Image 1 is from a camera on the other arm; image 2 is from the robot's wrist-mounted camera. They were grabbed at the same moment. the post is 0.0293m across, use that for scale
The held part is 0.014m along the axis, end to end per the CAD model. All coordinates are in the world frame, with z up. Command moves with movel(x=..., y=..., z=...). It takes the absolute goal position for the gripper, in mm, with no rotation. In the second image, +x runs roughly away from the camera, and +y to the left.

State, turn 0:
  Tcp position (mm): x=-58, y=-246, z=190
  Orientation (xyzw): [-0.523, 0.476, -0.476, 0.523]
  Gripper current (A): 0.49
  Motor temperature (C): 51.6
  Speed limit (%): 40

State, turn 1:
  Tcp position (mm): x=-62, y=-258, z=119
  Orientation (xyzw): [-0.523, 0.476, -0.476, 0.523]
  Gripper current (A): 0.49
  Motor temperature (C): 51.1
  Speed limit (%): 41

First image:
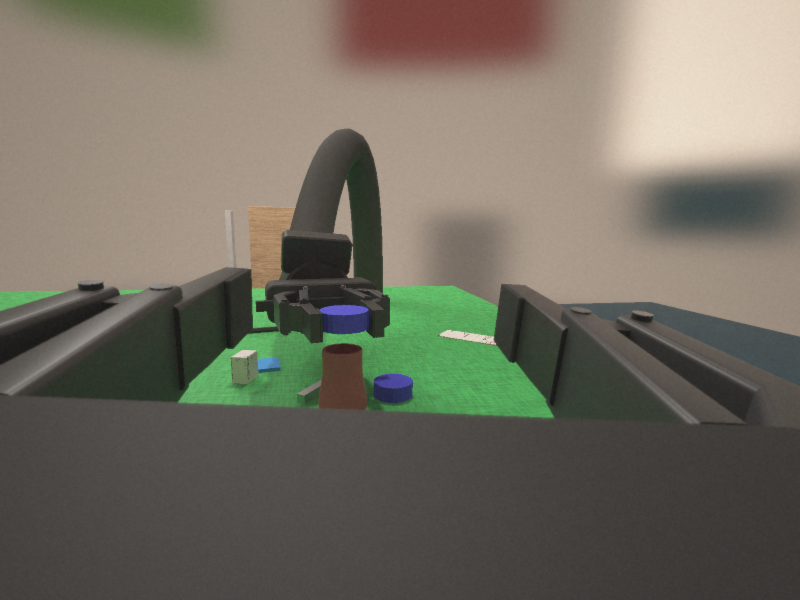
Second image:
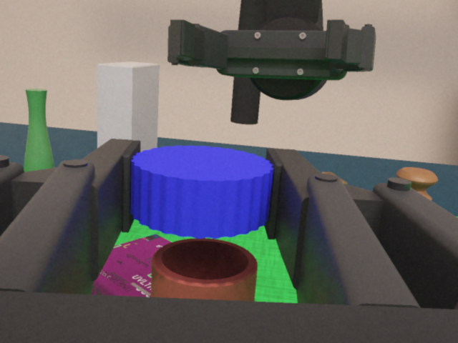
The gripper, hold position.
movel(x=-62, y=-258, z=119)

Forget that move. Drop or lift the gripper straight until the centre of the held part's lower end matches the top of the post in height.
movel(x=-62, y=-258, z=104)

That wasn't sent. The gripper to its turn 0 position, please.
movel(x=-58, y=-246, z=190)
